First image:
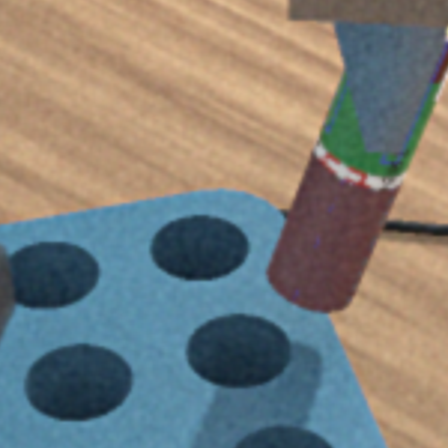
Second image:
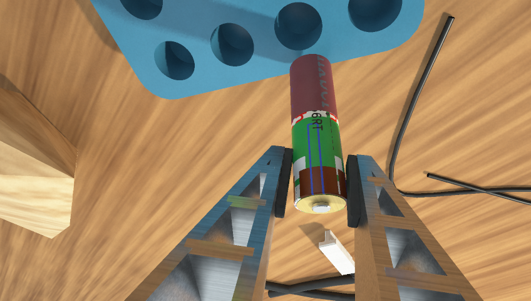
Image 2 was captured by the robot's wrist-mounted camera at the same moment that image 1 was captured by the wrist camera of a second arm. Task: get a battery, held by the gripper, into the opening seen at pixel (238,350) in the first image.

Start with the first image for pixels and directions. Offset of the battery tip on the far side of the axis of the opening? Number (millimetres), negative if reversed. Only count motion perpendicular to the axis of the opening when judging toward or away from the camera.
+5

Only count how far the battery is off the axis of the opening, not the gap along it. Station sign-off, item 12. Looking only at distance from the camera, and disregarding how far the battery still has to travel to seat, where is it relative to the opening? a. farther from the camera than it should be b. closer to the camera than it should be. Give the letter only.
a

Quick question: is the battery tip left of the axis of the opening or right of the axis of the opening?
Right

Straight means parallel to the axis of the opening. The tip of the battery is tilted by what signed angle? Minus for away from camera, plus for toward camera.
+7°
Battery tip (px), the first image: (309, 285)
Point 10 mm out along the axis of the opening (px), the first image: (238, 304)
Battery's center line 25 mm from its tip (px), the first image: (362, 155)
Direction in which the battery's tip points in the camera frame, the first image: [-0.33, 0.77, 0.54]
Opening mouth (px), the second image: (298, 27)
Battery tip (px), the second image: (310, 69)
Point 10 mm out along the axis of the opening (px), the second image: (295, 38)
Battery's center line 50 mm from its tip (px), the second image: (321, 204)
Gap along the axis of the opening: 9 mm
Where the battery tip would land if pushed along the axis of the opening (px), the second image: (311, 57)
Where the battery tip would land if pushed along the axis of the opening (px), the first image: (308, 327)

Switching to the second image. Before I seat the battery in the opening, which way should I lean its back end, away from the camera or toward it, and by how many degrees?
Toward the camera, by 17 degrees.
